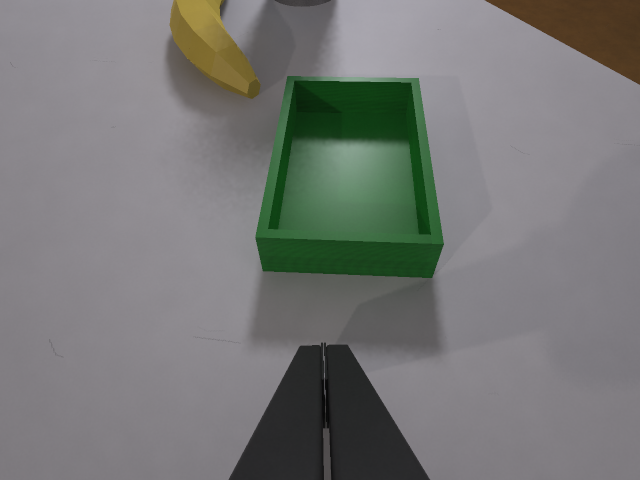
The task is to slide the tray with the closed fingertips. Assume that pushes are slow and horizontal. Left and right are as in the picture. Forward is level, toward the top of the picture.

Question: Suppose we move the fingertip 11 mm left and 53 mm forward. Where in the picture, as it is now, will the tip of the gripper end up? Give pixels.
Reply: [294, 235]

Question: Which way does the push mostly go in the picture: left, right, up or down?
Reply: up

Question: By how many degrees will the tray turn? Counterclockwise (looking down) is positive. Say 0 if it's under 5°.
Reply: -8

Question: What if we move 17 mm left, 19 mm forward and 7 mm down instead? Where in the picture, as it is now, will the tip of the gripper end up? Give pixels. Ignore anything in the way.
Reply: [276, 321]
